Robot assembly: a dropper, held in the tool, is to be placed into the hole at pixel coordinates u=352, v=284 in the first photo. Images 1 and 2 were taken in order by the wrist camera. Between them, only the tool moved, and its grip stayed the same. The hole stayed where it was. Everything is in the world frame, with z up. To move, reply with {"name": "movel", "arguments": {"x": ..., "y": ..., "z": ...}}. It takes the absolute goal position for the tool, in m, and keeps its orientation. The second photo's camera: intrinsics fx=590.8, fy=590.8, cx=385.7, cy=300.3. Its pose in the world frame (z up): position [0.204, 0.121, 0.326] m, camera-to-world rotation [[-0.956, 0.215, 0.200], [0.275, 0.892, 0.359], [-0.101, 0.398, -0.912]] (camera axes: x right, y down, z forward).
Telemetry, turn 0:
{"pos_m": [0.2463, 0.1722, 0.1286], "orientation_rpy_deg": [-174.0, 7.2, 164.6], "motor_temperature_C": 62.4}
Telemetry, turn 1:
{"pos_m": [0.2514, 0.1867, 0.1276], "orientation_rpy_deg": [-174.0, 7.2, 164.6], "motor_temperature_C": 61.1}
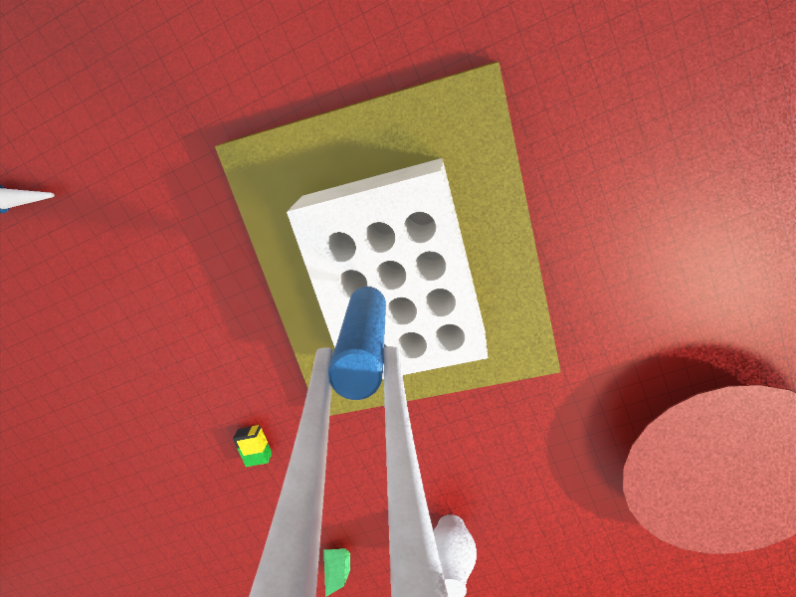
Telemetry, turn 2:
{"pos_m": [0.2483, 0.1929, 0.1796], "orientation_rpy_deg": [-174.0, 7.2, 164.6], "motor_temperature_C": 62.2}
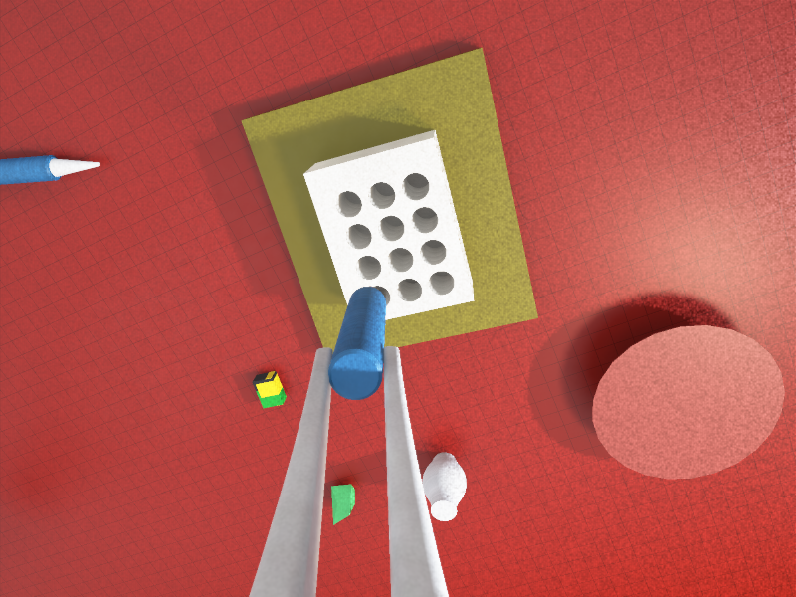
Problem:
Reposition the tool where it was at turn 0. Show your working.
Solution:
Now at [0.2483, 0.1929, 0.1796]
Move by [-0.0020, -0.0207, -0.0510]
x: 0.2483 - 0.0020 = 0.2463
y: 0.1929 - 0.0207 = 0.1722
z: 0.1796 - 0.0510 = 0.1286
So: {"name": "movel", "arguments": {"x": 0.2463, "y": 0.1722, "z": 0.1286}}
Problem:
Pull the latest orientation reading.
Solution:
[-174.0, 7.2, 164.6]
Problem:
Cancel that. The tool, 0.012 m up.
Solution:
{"name": "movel", "arguments": {"x": 0.2483, "y": 0.1929, "z": 0.1916}}
